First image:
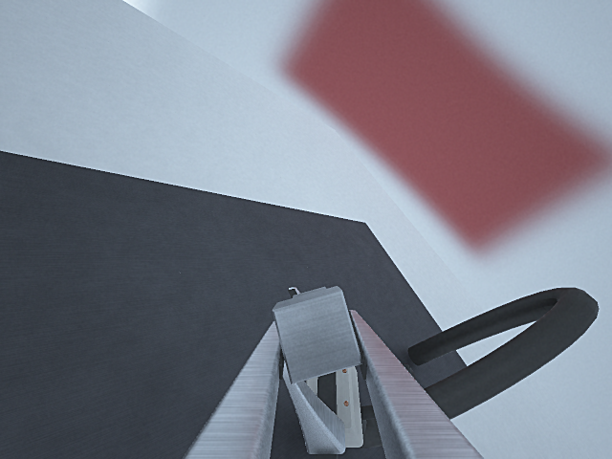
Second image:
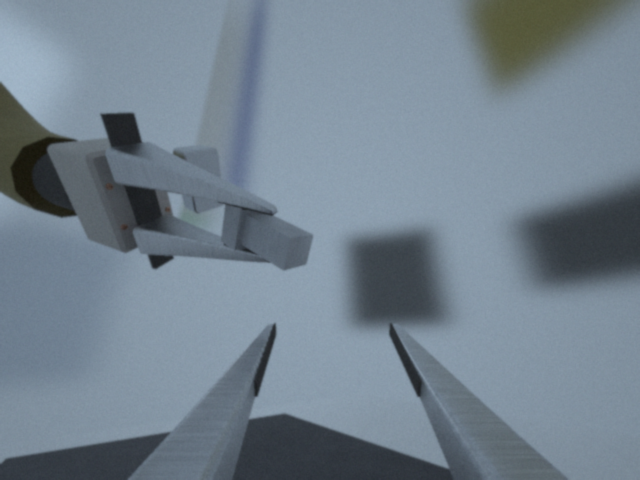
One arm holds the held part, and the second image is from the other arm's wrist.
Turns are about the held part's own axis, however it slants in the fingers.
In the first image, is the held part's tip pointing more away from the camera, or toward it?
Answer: Away
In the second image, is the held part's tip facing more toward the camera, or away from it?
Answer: Toward
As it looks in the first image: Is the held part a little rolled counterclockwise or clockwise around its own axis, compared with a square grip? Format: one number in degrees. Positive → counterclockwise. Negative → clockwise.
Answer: +15.4
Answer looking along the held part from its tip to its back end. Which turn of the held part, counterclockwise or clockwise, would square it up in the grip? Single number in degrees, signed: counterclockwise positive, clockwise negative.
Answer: +15.4
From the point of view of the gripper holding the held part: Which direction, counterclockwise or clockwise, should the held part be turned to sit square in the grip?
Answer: Clockwise
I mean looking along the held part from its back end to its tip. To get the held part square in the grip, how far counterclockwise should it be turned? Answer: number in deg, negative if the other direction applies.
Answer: -15.4
